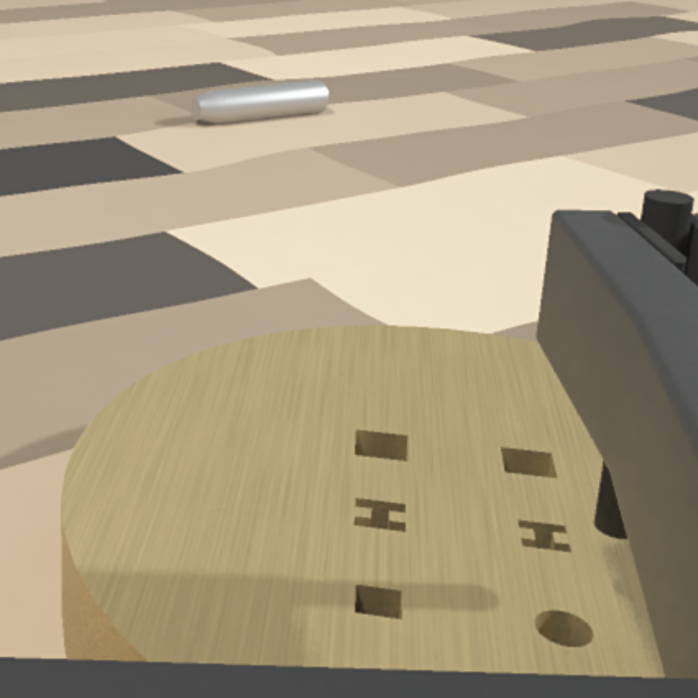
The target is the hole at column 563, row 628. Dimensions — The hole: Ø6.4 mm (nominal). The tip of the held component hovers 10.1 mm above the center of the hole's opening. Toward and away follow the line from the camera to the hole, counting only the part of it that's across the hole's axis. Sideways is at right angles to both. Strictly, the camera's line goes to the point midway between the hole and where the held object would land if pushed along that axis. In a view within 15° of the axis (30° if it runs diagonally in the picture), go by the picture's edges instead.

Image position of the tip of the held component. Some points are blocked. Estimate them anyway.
(616, 527)
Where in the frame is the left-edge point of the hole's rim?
(534, 620)
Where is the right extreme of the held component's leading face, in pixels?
(638, 532)
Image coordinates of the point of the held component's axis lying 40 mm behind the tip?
(668, 198)
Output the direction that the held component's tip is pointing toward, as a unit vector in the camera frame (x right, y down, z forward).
[-0.01, 0.95, 0.30]
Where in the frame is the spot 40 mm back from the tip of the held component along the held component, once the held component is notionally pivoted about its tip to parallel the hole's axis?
(668, 198)
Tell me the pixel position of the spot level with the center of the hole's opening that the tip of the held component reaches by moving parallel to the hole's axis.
(604, 601)
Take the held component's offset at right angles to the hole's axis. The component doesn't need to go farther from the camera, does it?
No, it doesn't.
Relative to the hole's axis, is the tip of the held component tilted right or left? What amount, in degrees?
0.0°
